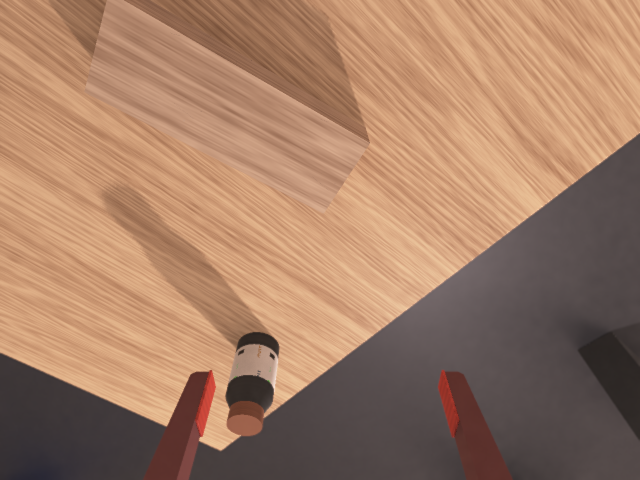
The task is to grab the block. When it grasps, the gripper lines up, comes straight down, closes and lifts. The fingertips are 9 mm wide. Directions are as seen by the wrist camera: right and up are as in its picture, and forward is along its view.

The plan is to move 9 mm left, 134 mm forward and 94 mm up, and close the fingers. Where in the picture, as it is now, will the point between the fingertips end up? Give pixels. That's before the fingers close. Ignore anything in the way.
(309, 168)

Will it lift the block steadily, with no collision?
No

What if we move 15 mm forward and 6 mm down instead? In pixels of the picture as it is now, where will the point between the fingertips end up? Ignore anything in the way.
(325, 381)

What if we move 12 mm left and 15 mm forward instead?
(294, 364)

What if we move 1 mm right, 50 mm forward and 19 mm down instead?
(326, 382)
